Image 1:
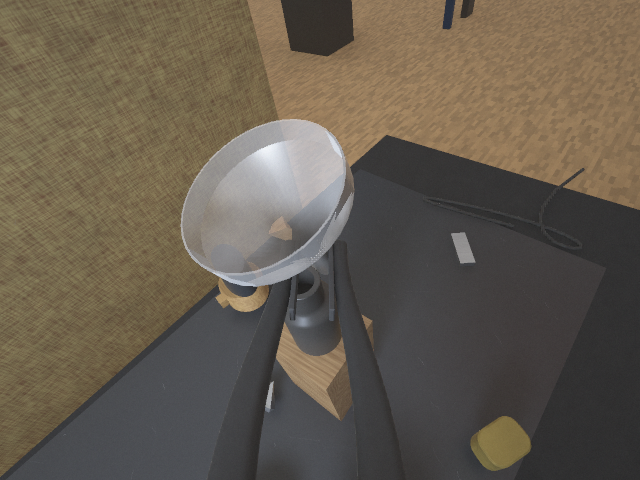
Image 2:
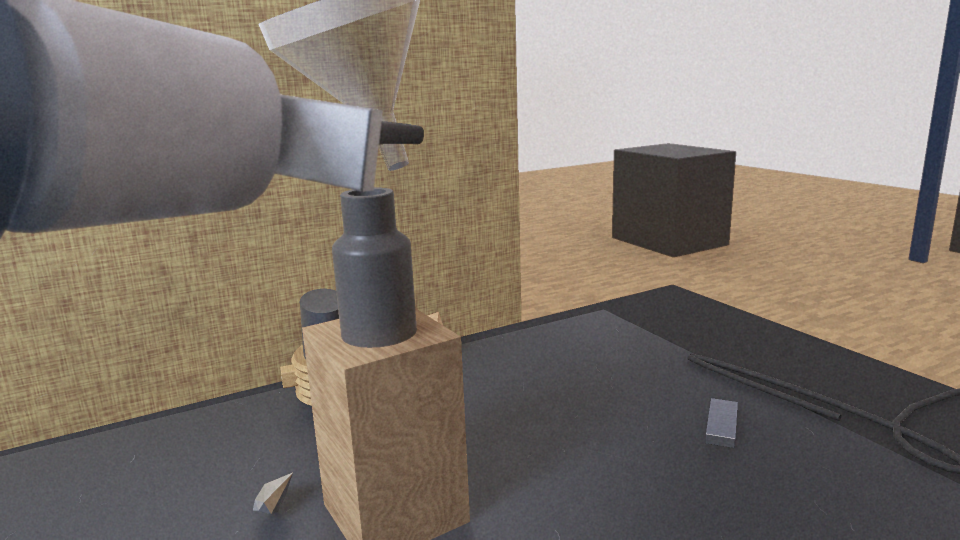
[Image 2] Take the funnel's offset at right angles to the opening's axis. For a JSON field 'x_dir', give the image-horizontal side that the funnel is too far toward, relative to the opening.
right
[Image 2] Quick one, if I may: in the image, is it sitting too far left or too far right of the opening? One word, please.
right
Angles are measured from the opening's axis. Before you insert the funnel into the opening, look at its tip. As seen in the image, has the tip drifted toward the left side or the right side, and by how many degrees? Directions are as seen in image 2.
The right side, 16 degrees
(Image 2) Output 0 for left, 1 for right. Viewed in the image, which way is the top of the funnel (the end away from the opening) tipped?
0
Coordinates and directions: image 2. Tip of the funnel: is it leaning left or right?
Right.
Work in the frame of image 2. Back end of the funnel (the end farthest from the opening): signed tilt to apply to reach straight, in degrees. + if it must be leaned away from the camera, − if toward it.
4°
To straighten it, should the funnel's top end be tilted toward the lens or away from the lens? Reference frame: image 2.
Away from the lens, 4 degrees.
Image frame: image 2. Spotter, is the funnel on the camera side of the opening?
Yes
